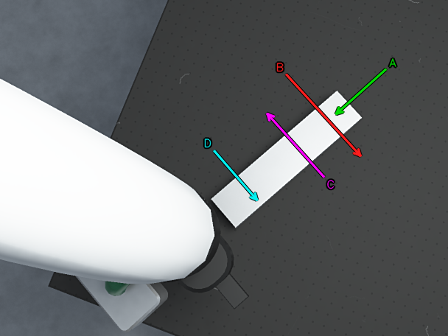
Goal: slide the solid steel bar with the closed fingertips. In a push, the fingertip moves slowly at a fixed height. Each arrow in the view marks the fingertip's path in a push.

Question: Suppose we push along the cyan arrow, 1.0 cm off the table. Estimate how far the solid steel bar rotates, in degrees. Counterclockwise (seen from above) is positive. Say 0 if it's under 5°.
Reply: 22
